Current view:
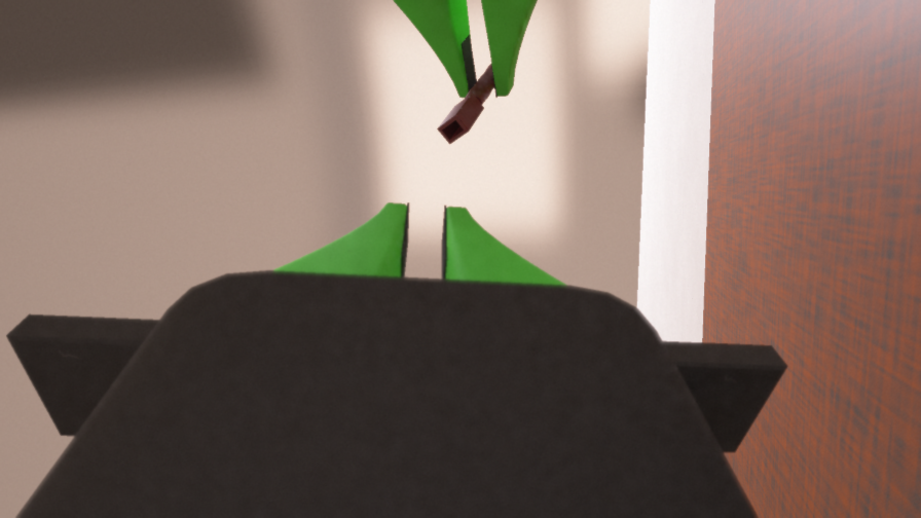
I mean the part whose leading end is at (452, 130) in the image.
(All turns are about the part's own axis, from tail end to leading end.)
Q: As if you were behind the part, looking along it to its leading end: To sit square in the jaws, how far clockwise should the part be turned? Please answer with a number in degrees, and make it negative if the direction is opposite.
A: -31.9
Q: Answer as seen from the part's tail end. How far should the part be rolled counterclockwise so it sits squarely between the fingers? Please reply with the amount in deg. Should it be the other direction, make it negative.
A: +31.9
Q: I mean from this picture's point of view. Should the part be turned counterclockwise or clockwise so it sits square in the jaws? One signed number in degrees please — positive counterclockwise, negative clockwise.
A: -31.9
